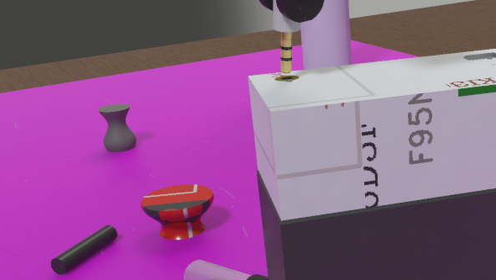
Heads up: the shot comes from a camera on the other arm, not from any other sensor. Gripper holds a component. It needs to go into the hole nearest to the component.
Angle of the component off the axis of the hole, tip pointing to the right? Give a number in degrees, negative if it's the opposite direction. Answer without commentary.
-5
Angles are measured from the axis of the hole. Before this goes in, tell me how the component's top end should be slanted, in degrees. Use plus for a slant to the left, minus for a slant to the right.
+5°
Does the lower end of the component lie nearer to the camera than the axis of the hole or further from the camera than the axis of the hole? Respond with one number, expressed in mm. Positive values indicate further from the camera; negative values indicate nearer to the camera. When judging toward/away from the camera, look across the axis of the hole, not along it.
-2.0
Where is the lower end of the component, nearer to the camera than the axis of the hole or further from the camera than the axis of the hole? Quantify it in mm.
nearer, 2.0 mm
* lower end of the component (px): (286, 72)
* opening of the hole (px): (286, 78)
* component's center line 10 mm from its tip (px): (286, 41)
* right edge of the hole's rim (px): (292, 77)
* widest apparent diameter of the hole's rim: 12 px
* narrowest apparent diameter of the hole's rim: 3 px
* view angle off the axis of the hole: 78°
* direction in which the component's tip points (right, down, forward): [-0.05, 0.88, 0.47]
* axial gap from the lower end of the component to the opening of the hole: 2.3 mm
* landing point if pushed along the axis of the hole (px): (286, 79)
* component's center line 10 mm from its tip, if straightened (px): (283, 40)
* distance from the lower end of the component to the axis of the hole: 2.0 mm
